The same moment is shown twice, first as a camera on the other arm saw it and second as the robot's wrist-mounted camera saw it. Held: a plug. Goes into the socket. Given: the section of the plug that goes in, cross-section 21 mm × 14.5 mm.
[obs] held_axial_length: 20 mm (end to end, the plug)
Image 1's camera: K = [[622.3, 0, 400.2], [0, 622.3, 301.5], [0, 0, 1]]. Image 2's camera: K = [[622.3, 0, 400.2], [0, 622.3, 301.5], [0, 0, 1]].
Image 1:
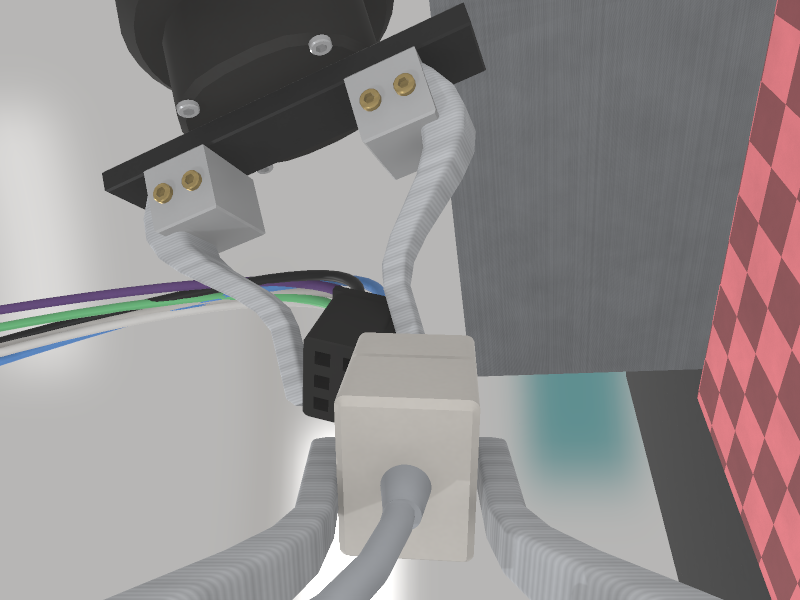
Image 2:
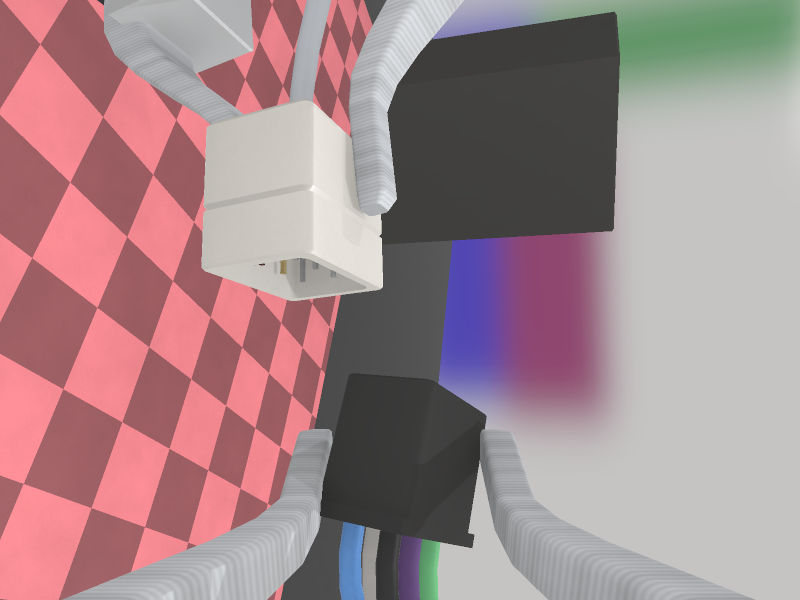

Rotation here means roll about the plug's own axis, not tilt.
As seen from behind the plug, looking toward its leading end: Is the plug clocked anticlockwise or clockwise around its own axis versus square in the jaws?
anticlockwise
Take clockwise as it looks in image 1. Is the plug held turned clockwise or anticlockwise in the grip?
clockwise
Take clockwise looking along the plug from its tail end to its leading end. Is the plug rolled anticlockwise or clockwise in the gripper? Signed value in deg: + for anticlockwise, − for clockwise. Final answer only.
30
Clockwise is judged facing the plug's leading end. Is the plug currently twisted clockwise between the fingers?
yes
